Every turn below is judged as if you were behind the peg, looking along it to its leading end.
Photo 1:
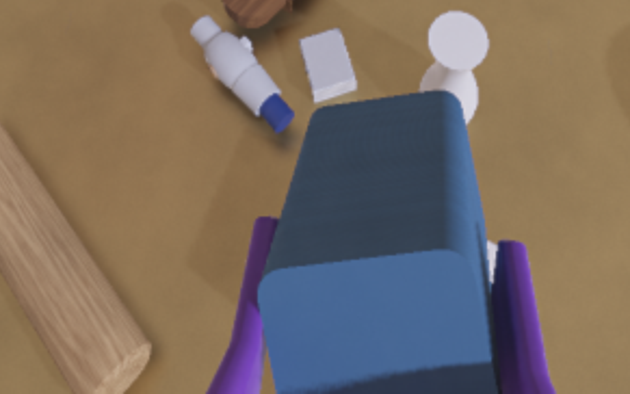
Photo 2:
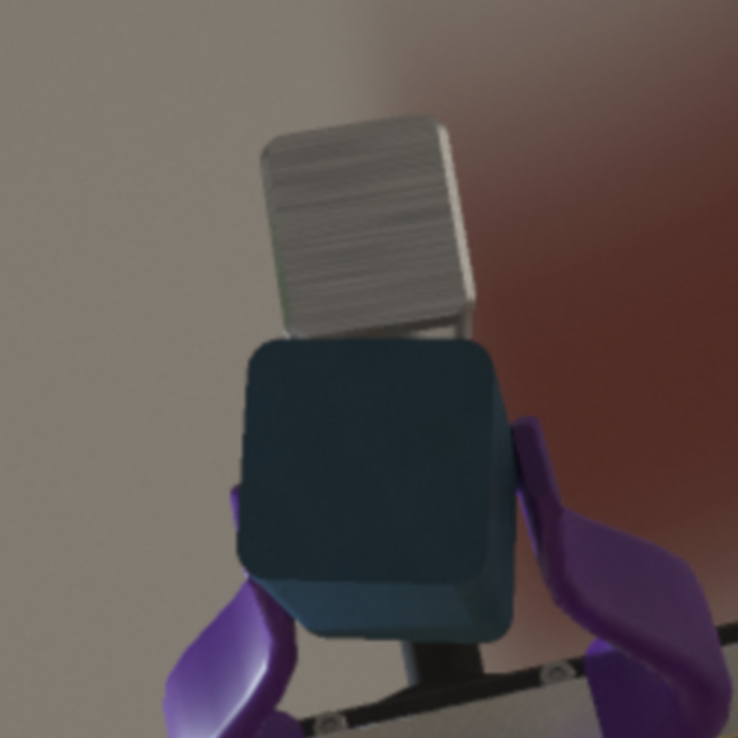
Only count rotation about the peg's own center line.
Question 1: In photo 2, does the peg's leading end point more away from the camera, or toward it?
toward
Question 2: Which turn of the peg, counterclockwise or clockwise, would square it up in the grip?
clockwise
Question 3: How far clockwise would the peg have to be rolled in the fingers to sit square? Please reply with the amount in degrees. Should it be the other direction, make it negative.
15
